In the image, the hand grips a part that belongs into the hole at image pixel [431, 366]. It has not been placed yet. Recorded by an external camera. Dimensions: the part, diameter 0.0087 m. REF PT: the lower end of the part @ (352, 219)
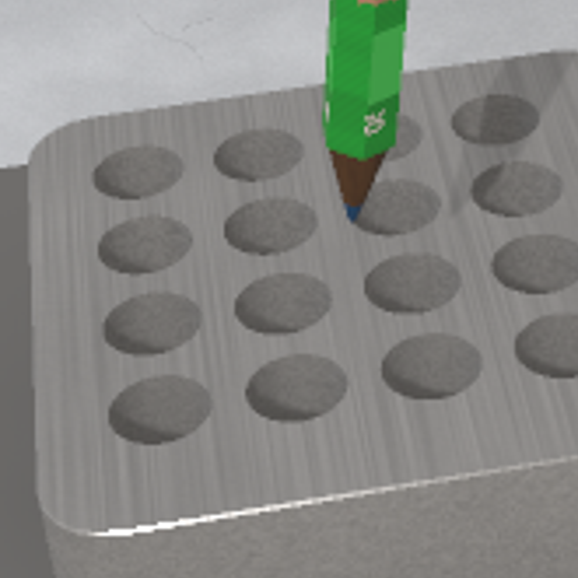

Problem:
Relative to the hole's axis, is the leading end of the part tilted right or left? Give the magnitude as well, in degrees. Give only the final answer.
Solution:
left, 8°

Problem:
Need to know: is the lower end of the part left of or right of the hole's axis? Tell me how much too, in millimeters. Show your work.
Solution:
Leading end at (352, 219), hole at (431, 366)
Gap along the axis ≈ 31.1 mm
Pushed straight in, it lands at (375, 425)
Its miss has a component of 61.7 px left
Scale that way ≈ 8.25 px/mm
Offset = 61.7 / 8.25 = 7.5 mm
Answer: left, 7.5 mm

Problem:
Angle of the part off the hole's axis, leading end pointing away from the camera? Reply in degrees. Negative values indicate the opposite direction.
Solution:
5

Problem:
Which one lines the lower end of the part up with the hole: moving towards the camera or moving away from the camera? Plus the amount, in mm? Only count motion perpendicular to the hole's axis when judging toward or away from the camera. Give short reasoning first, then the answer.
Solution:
Leading end at (352, 219), hole at (431, 366)
Gap along the axis ≈ 31.1 mm
Pushed straight in, it lands at (375, 425)
Its miss has a component of 53.3 px towards the camera
Scale that way ≈ 5.45 px/mm
Offset = 53.3 / 5.45 = 9.8 mm
Answer: away, 9.8 mm
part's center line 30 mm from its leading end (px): (368, 6)
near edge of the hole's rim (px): (435, 399)
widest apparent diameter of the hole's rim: 102 px
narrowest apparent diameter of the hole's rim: 66 px
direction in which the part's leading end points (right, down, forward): [-0.11, 0.77, 0.62]
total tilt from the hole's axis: 10°
